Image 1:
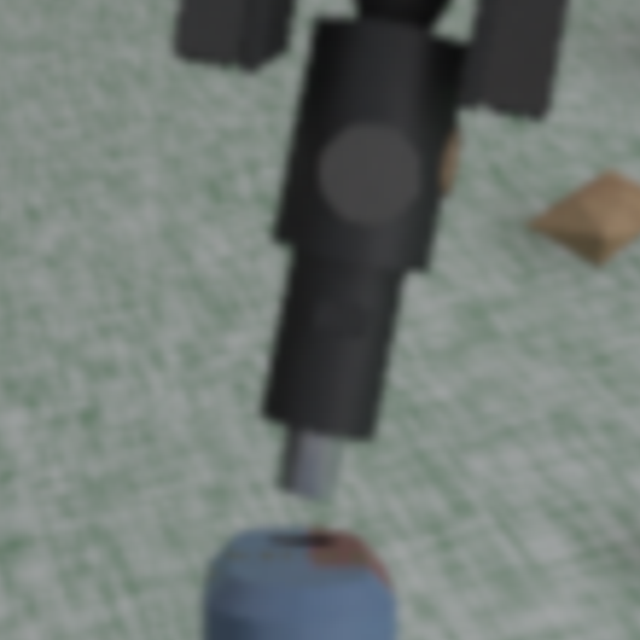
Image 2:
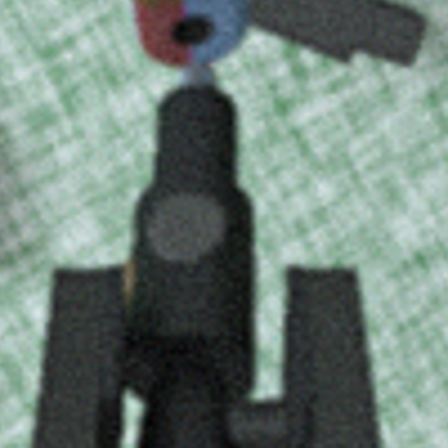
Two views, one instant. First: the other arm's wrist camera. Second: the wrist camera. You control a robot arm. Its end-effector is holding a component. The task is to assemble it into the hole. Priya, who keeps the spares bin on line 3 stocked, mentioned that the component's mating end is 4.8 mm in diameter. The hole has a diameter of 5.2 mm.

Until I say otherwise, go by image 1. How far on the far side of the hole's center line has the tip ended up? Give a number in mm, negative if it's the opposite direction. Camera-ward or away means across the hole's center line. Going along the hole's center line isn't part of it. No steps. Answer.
+4.5
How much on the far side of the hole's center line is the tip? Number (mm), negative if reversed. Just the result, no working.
+4.5
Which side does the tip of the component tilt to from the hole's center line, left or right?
left
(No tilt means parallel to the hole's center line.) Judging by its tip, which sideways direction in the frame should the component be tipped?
Right
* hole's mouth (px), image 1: x=301, y=540
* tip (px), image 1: x=304, y=493
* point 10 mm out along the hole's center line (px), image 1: x=304, y=401
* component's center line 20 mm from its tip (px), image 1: x=354, y=231
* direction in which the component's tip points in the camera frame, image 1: [-0.19, 0.98, -0.06]
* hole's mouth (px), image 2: x=192, y=31
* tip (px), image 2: x=198, y=77
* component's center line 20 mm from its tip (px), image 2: x=194, y=229
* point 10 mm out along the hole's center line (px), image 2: x=206, y=99
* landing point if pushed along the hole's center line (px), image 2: x=194, y=59
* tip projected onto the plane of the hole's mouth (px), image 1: x=303, y=529
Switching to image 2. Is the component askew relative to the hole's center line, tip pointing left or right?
right
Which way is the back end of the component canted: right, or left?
It's canted left.
